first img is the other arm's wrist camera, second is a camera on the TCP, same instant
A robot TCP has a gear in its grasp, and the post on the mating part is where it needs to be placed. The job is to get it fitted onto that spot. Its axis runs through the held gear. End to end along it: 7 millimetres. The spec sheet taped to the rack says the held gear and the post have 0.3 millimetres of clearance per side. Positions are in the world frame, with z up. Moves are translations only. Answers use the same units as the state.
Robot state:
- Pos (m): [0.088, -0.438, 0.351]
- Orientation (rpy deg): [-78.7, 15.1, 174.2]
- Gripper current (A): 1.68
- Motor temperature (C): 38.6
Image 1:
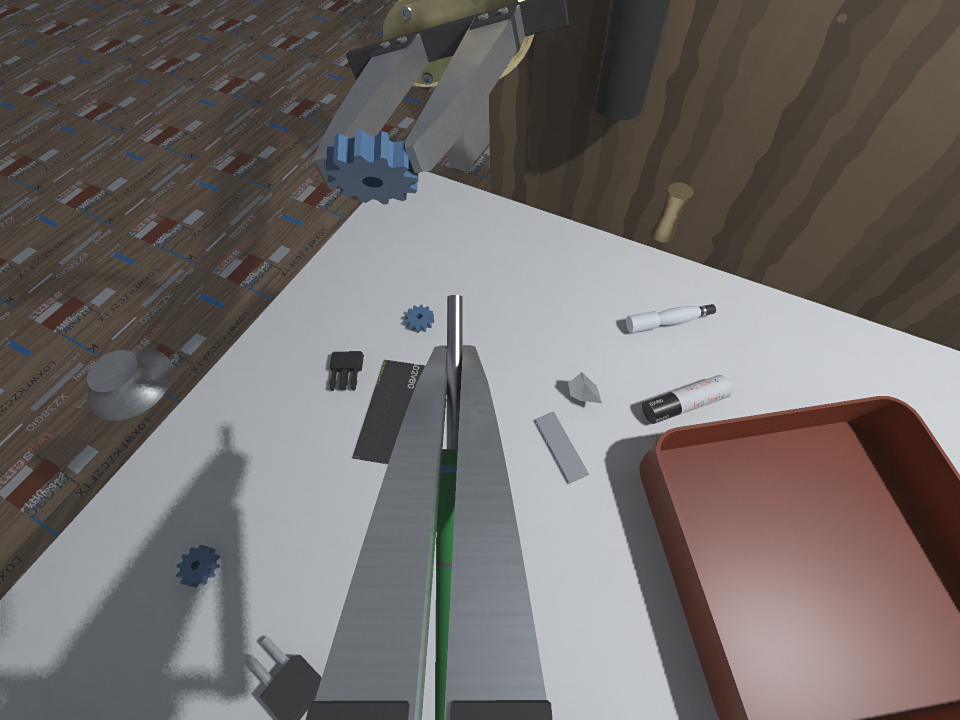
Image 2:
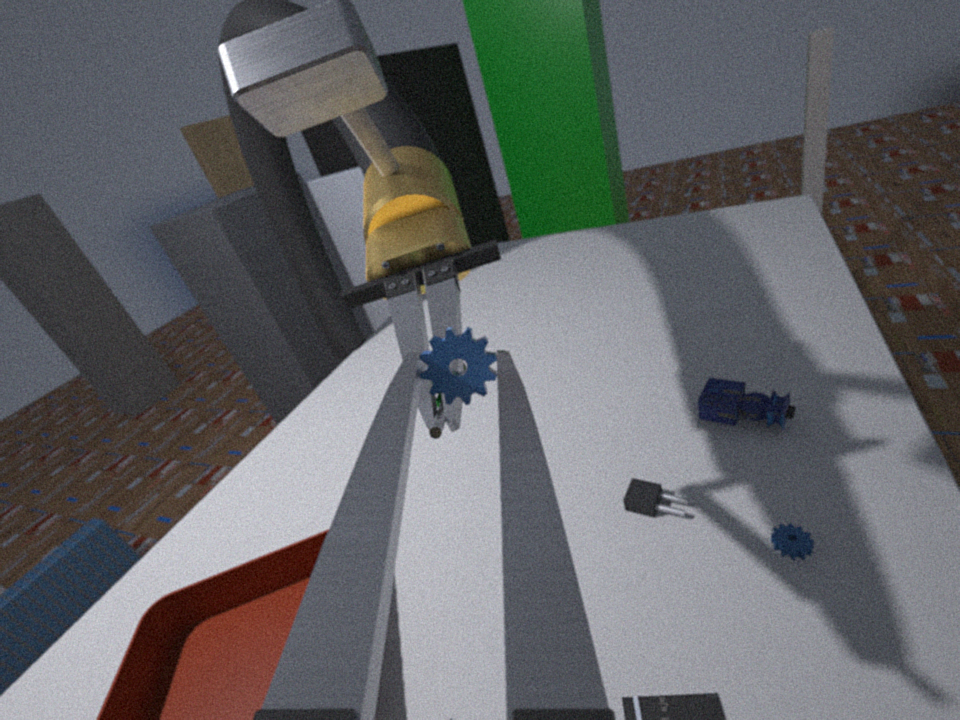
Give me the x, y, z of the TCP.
[0.088, -0.438, 0.351]
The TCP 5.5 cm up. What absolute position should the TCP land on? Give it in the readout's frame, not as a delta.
[0.088, -0.438, 0.406]
